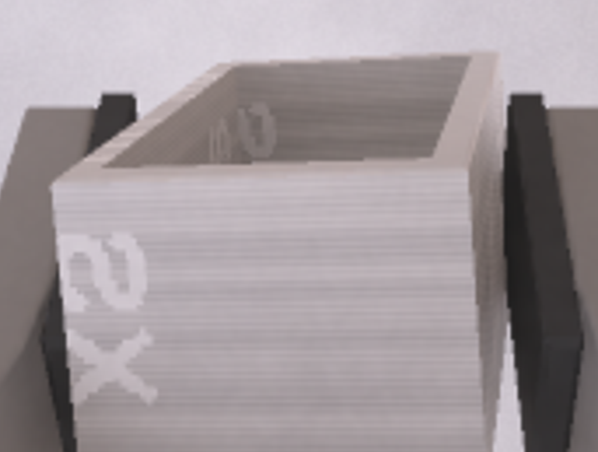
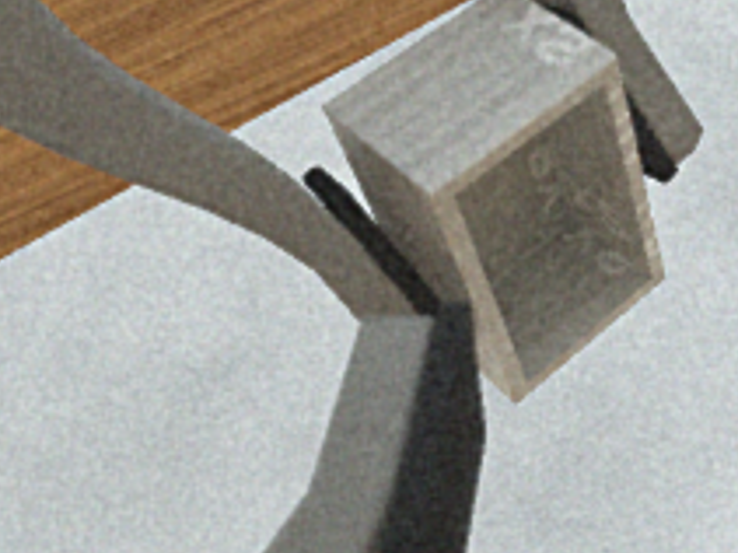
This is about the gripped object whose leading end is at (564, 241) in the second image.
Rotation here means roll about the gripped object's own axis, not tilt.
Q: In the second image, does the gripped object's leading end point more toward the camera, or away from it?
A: Toward
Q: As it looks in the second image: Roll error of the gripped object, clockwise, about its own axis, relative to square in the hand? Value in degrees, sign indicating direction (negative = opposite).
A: 8.7
